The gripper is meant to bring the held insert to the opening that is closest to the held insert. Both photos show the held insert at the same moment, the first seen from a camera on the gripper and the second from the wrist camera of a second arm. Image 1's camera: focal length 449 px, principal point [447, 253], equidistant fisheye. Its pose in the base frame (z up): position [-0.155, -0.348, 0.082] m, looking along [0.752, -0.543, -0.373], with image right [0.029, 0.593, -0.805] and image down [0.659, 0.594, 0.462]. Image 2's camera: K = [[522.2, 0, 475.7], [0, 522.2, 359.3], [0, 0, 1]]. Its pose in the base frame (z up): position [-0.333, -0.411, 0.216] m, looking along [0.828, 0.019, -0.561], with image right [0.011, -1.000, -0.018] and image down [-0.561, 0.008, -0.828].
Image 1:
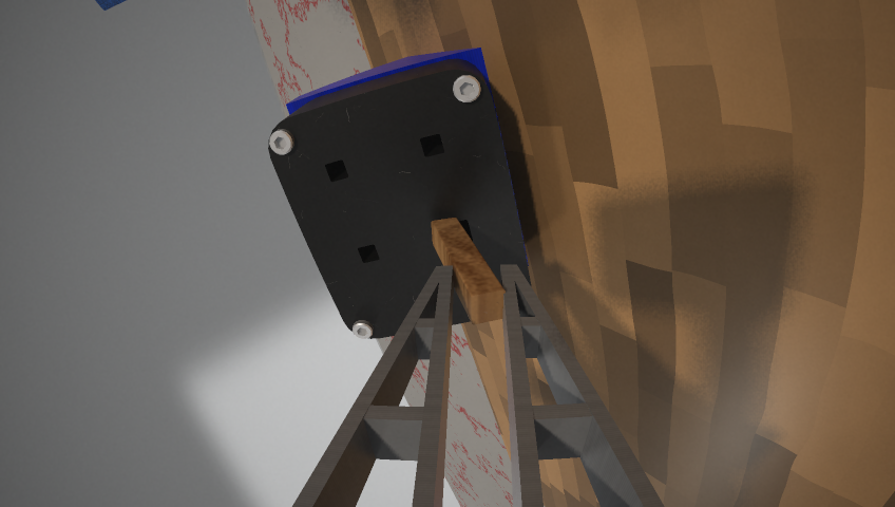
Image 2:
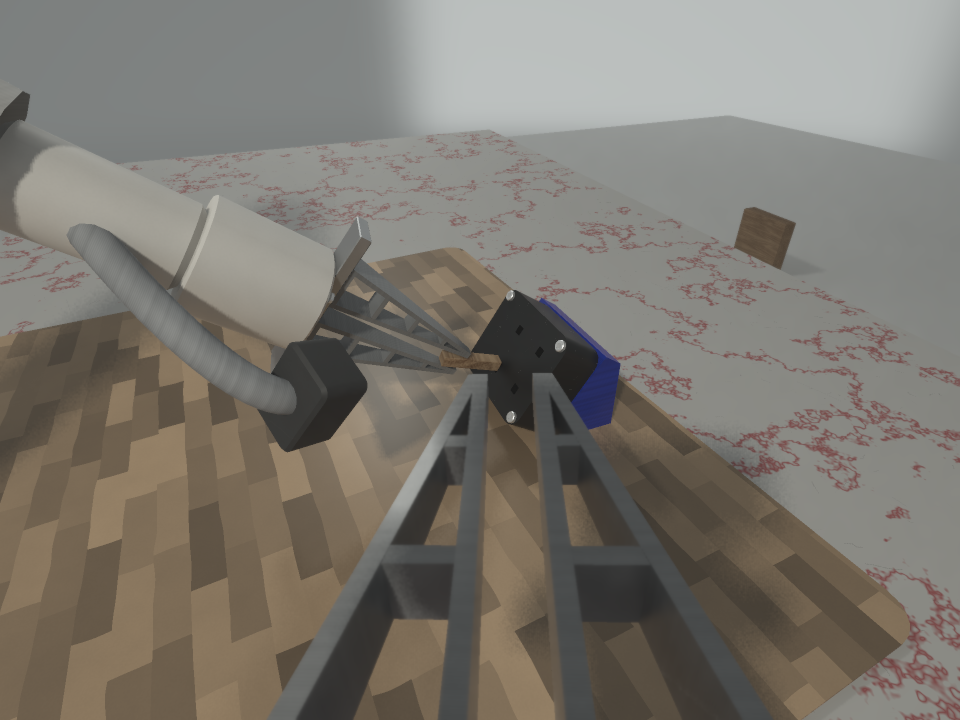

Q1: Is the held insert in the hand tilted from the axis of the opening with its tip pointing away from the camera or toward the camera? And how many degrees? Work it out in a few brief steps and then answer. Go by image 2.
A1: If it were straight, the held insert would be seen about 54° from end-on
It's seen about 61° from end-on
Its rear end leans 61 - 54 = 7° away from the camera, so its tip points toward the camera
Answer: toward, 7°
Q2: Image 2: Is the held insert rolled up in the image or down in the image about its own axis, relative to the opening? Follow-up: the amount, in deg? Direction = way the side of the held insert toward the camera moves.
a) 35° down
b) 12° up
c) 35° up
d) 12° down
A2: d
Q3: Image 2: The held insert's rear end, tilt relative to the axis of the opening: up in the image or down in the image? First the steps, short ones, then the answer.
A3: Tip at [497, 363]
30 mm back along its center line: [453, 359]
If it were straight, that would be at [458, 348]
The difference has a component of 12.0 px down in the image
At about 1.7 px/mm, that's 12.0 / 1.7 = 7.1 mm
Its rear end leans asin(7.1 / 30) = 14° that way, so its tip points up in the image
Answer: down
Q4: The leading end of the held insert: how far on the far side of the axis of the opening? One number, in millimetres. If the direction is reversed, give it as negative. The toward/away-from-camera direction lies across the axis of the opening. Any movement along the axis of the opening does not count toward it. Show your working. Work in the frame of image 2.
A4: Image 2: tip at [497, 363], opening at [496, 365]
Image 1: tip at [444, 231], opening at [457, 234]
Let g be the gap along the axis, d the offset away from image 2's camera, and s the offset downward in image 2
s ≈ -1.4 mm
In image 2 it looks -0.1 mm out along the axis: 0.81 g + 0.59 d = -0.1
In image 1 it looks -3.4 mm across the axis (right is positive): 0.55 d + 0.83 s = -3.4
Solving: g = 2.8 mm, d = -4.1 mm
Answer: -4.1
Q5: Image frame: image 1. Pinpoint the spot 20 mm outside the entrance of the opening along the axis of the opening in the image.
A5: [457, 273]
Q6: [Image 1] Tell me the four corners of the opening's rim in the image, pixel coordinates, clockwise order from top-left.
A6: [440, 225], [467, 219], [473, 242], [447, 248]
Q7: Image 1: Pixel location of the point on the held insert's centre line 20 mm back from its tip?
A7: [464, 266]
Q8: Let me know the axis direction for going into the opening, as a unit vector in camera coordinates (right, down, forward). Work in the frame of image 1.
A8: [0.01, -0.51, 0.86]
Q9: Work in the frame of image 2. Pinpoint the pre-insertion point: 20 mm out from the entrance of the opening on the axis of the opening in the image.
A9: [471, 355]
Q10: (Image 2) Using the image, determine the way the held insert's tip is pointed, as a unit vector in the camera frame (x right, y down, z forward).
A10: [0.89, 0.08, 0.45]
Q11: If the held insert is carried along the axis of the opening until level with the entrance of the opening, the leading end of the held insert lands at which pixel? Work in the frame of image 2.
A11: [501, 364]
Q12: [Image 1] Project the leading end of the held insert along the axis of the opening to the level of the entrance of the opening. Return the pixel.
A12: [444, 226]
